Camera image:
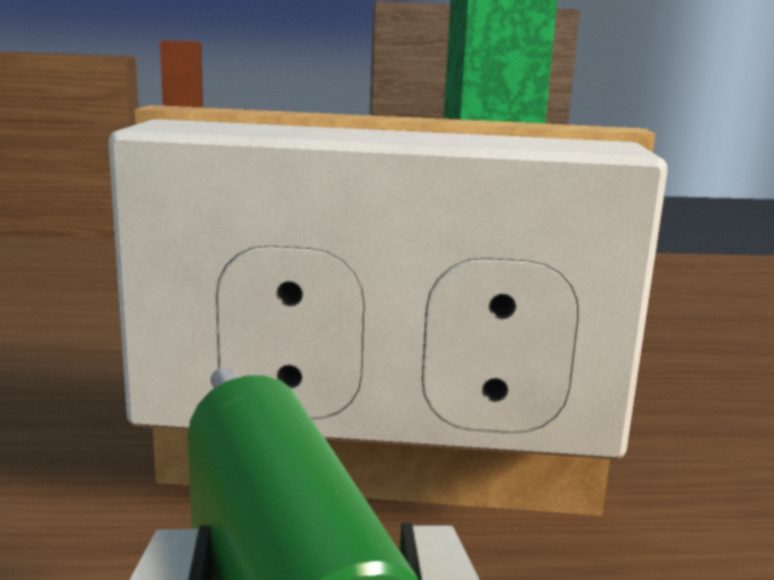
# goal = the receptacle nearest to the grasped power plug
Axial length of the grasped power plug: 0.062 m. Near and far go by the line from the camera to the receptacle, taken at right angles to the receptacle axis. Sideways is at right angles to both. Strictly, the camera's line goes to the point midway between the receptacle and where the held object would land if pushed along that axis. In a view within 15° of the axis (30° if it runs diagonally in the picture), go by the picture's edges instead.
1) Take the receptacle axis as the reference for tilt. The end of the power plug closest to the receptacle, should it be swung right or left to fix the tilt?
It should be swung right.
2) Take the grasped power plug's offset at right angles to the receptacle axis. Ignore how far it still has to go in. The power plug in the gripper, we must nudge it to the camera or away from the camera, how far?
To the camera, 4 mm.
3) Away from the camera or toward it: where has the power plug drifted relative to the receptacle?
Away from it
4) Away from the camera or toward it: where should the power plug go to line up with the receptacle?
Toward it
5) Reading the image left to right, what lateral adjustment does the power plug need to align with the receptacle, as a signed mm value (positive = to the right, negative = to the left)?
+3 mm
